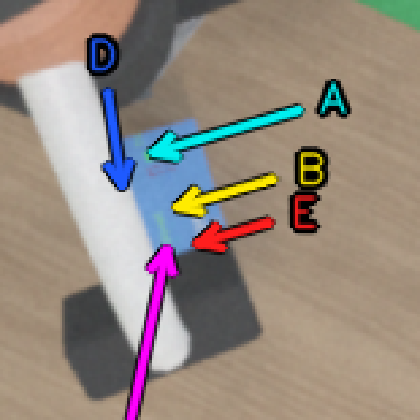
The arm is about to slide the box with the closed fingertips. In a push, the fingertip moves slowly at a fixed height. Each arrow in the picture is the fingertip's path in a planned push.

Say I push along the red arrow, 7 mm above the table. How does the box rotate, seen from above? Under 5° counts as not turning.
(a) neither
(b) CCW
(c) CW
c
